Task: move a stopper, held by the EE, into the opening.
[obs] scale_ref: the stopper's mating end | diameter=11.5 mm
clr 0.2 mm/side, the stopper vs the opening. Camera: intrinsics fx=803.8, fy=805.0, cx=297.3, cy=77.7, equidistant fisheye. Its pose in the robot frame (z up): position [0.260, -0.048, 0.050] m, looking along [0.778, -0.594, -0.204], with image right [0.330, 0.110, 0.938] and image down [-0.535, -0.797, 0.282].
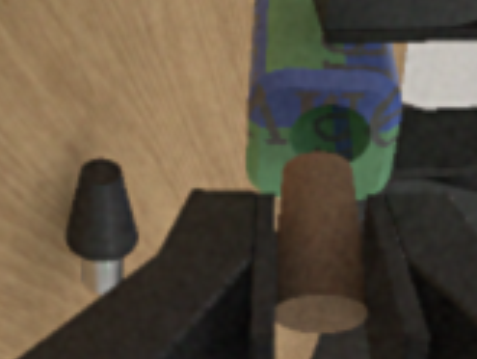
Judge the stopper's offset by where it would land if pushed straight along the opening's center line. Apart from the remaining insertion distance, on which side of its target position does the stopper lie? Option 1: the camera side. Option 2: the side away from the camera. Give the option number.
2
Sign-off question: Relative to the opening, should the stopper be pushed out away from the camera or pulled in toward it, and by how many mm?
In toward the camera, 2.6 mm
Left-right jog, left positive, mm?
-2.1 mm
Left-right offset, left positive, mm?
2.1 mm
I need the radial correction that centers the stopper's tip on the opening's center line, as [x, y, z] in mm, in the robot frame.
[0.6, 2.9, 1.6]
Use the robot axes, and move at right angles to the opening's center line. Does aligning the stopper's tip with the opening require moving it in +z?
yes
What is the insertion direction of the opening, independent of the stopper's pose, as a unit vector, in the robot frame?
[0.94, 0.00, -0.34]
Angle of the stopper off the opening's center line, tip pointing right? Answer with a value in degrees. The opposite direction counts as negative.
1
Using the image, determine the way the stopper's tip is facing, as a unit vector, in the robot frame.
[0.91, 0.21, -0.35]
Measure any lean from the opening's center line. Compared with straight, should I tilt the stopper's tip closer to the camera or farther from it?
Farther from the camera.
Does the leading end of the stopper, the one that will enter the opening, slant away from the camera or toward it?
toward
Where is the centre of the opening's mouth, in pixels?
[330, 136]
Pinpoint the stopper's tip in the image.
[317, 172]
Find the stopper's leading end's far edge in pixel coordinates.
[318, 191]
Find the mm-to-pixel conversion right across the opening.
6.9
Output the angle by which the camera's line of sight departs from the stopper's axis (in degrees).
56
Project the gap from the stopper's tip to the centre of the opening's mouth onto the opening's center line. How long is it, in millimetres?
4.7 mm
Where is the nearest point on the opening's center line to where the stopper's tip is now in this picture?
[331, 158]
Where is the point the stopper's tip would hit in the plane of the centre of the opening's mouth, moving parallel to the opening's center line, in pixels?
[316, 150]
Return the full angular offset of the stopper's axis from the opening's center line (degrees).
12
